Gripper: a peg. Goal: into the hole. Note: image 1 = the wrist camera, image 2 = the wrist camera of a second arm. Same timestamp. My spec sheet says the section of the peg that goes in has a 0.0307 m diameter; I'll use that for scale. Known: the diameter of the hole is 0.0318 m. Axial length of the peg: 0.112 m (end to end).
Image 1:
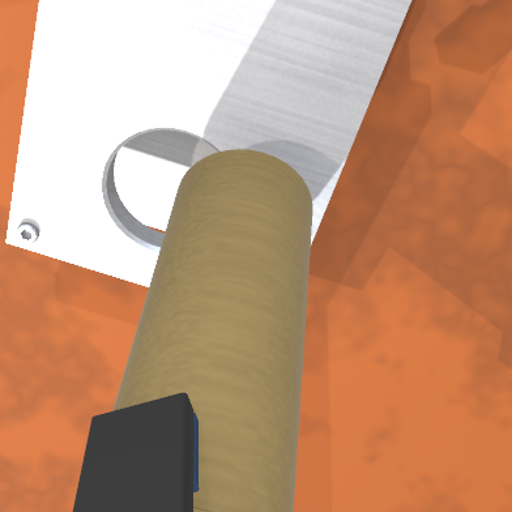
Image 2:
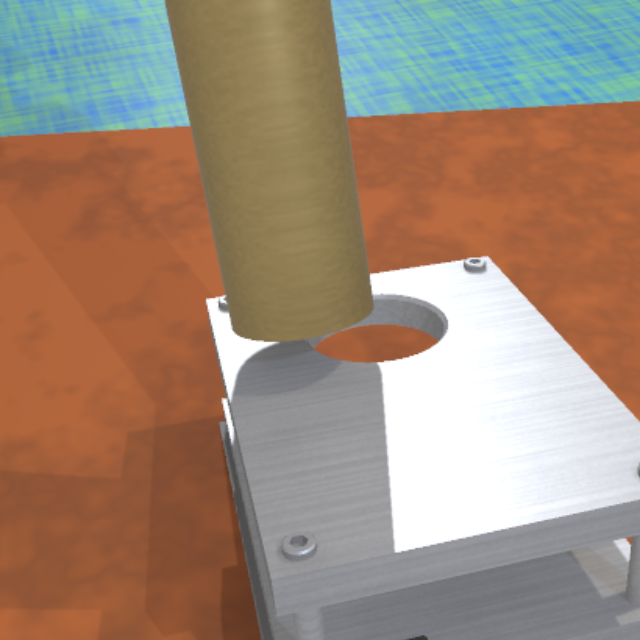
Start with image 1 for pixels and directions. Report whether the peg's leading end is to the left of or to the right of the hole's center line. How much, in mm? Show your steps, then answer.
Tip at (243, 207), hole at (170, 194)
Gap along the axis ≈ 9.4 mm
Pushed straight in, it lands at (248, 189)
Its miss has a component of 72.6 px right
Scale that way ≈ 4.22 px/mm
Offset = 72.6 / 4.22 = 17.2 mm
Answer: Right, 17.2 mm

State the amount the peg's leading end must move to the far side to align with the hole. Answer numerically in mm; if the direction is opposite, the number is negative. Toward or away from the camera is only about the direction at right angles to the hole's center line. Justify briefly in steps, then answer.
Image 1: tip at (243, 207), hole at (170, 194)
Image 2: tip at (303, 315), hole at (375, 325)
Let g be the gap along the axis, d the offset away from image 1's camera, and s the offset to the right in image 1
s ≈ 17.2 mm
In image 1 it looks -3.7 mm out along the axis: 0.48 g + 0.87 d - 0.09 s = -3.7
In image 2 it looks 3.2 mm out along the axis: 0.89 g + 0.45 d - 0.09 s = 3.2
Solving: g = 9.1 mm, d = -7.5 mm
Answer: 7.5

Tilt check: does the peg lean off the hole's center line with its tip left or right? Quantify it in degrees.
Left, 3°

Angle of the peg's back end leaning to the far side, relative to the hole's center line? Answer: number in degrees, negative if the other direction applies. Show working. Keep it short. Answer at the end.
Tip at (243, 207)
50 mm back along its center line: (213, 378)
If it were straight, that would be at (212, 343)
The difference has a component of 35.3 px to the far side
At about 4.51 px/mm, that's 35.3 / 4.51 = 7.8 mm
Its back end leans asin(7.8 / 50) = 9° that way, so its tip points to the near side
Answer: 9
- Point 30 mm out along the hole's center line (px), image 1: (142, 258)
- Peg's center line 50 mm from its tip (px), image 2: (261, 73)
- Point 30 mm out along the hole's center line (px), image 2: (367, 201)
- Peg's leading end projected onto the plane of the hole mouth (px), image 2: (307, 353)
